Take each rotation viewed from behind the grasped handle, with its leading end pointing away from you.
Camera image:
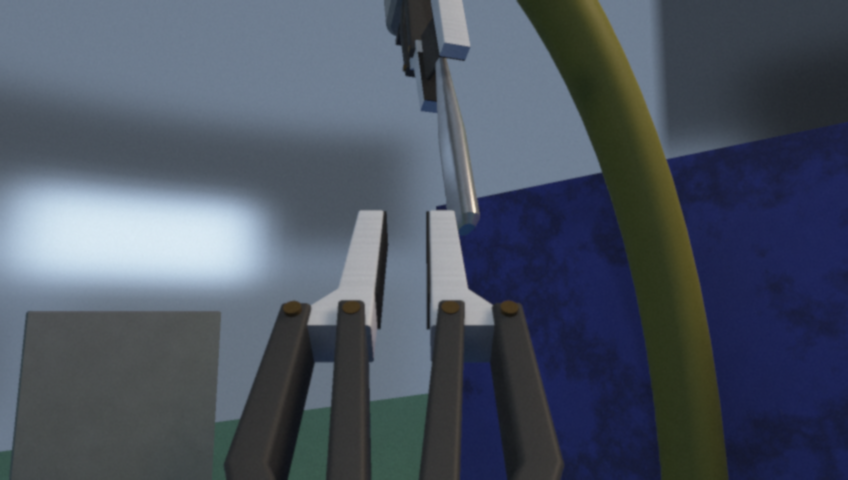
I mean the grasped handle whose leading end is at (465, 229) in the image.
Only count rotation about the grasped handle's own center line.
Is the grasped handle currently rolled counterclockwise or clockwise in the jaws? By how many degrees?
14° counterclockwise
